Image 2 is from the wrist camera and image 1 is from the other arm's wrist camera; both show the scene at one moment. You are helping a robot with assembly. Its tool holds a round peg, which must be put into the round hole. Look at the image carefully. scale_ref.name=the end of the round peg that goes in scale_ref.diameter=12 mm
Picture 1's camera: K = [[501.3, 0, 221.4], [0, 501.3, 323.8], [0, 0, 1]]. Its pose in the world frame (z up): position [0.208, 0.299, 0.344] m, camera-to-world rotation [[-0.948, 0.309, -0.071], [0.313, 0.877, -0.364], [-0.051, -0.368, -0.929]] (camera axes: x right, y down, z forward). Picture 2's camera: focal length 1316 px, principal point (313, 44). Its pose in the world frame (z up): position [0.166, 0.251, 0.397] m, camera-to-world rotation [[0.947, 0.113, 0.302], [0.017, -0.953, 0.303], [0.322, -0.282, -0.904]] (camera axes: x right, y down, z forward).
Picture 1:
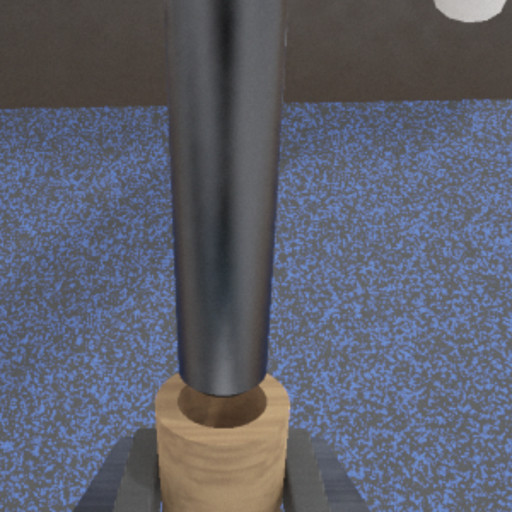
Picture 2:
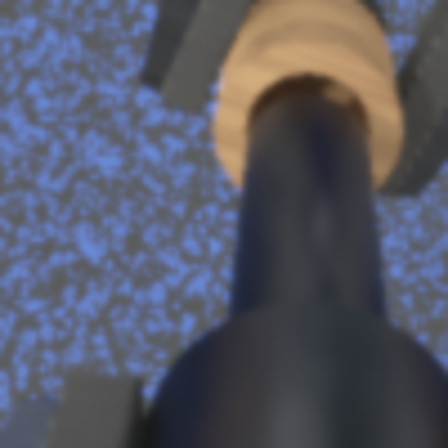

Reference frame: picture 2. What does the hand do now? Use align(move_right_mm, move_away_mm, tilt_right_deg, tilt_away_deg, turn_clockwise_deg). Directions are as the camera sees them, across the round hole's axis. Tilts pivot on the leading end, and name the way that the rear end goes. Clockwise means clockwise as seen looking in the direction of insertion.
align(0.0, 0.0, 0, 0, 0)
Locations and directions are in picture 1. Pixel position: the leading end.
(222, 379)
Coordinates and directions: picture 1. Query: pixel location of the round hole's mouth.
(222, 399)
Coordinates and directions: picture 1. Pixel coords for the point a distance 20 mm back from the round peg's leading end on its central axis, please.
(223, 239)
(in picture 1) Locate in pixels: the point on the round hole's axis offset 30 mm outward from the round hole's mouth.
(224, 183)
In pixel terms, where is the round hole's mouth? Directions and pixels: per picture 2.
(307, 131)
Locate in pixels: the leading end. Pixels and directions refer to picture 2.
(307, 145)
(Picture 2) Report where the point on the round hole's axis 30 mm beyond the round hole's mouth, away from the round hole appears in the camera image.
(307, 280)
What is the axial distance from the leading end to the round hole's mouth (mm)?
3
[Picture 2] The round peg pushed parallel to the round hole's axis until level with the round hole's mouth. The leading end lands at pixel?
(307, 131)
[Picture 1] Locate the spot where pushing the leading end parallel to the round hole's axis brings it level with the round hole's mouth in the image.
(222, 399)
